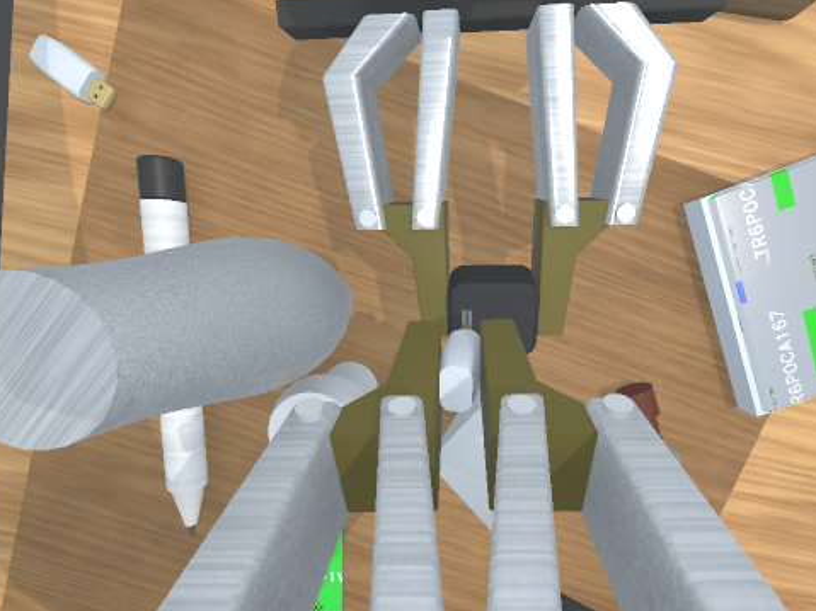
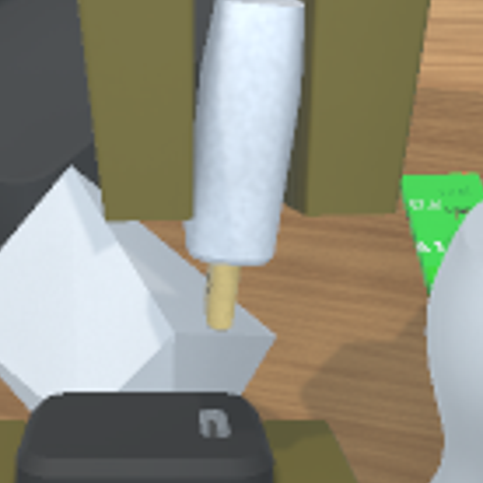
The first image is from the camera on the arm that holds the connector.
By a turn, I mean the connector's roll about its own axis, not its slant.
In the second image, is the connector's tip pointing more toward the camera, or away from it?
away
